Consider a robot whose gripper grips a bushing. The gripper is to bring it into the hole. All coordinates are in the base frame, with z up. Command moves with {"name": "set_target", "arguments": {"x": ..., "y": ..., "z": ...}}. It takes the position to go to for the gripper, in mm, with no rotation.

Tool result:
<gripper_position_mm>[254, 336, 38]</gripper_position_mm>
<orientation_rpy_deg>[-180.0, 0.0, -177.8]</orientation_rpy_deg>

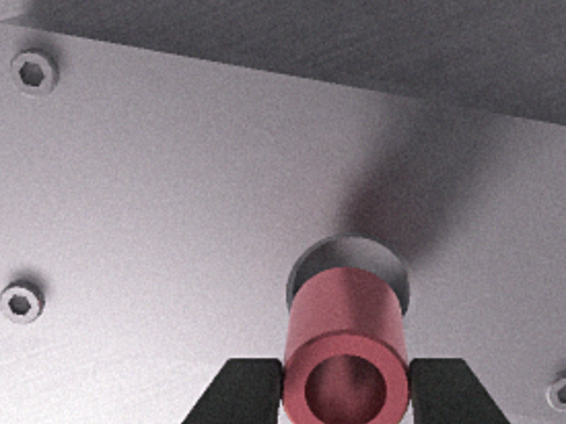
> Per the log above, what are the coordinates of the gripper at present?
[254, 336, 38]
